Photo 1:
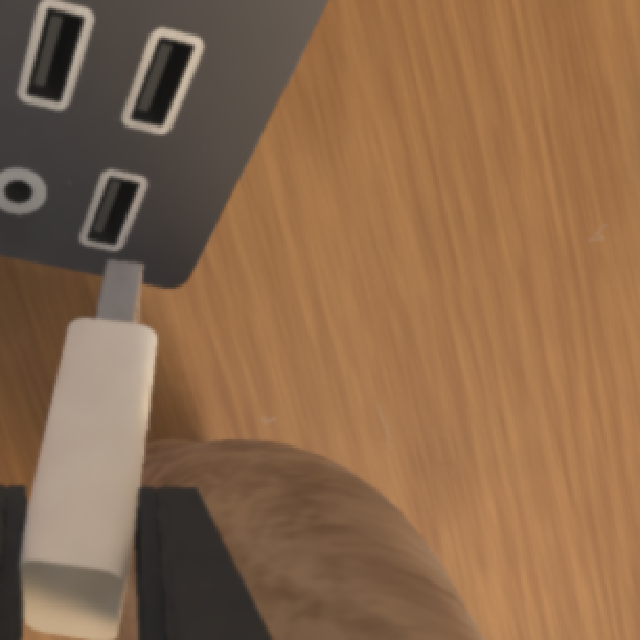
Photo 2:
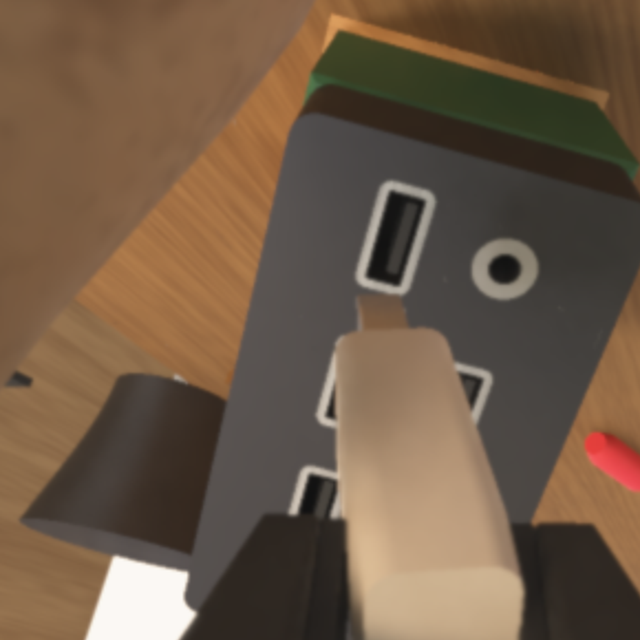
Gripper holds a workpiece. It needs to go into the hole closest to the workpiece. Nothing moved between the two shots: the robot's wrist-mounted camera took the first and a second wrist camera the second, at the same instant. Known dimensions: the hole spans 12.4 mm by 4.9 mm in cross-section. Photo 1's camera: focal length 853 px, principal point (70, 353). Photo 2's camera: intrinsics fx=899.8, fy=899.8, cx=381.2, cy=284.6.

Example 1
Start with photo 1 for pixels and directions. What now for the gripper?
Swing the workpiece's back end 8.7° to the right, pivoting on its tip. Turn it 15.0° clockwise, as seen from its back end. Shift the workpiece 1 mm to the left and 3 mm further from the camera. Then guide it straight in.
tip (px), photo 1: (123, 295)
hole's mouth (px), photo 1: (112, 211)
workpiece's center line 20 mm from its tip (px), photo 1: (102, 418)
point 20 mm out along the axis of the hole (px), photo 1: (116, 307)
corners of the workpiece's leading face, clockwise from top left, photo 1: (107, 258), (143, 262), (138, 329), (104, 325)
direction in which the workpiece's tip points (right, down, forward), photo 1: [0.16, -0.74, 0.65]
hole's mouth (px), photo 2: (394, 239)
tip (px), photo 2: (378, 345)
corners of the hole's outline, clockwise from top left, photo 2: (389, 188), (427, 199), (400, 288), (363, 278)
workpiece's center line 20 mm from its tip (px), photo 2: (400, 456)
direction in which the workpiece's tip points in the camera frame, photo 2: [-0.09, -0.41, 0.91]
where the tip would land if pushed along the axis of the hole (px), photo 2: (388, 265)
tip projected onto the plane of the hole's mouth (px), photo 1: (118, 192)
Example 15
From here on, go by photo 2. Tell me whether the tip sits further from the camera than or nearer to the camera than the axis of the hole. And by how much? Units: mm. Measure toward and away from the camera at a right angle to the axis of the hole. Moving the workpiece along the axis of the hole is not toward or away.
further, 4 mm
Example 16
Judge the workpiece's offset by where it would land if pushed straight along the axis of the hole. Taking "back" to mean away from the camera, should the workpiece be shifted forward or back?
forward
